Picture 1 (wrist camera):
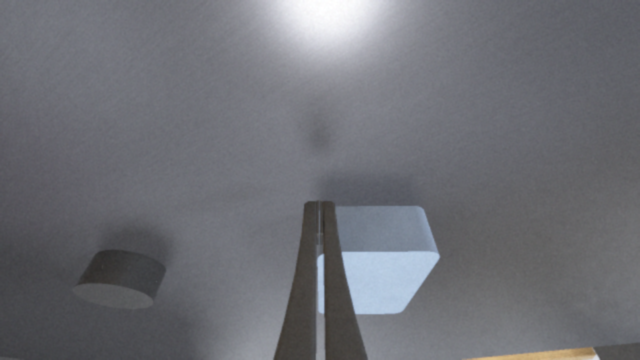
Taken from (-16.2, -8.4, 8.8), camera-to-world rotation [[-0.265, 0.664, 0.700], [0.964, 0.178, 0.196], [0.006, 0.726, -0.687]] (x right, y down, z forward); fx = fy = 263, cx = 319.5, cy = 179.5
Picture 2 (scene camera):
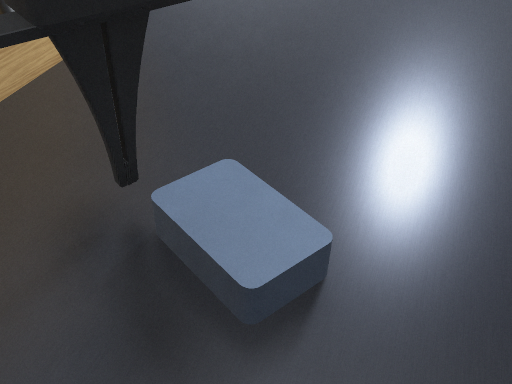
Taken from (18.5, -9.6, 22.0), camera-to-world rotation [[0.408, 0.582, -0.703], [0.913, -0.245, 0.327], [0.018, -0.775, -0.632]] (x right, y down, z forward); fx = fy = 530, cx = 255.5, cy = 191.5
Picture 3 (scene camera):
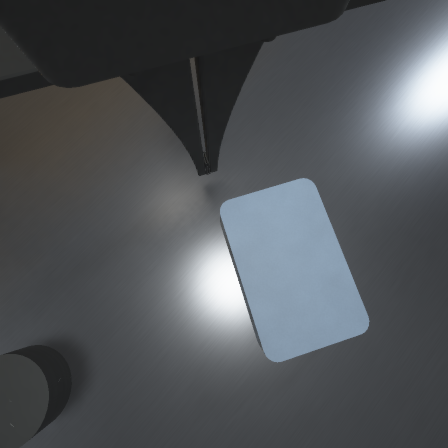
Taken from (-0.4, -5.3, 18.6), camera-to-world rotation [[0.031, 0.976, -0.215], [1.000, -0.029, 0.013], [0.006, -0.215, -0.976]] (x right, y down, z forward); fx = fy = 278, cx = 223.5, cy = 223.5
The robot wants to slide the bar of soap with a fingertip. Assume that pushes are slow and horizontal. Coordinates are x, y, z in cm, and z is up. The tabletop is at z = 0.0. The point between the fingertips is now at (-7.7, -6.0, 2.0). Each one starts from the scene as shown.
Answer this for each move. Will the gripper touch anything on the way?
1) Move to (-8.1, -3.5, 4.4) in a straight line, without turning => No.
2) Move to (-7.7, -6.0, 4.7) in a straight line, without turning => No.
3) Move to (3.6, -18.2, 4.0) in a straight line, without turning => No.
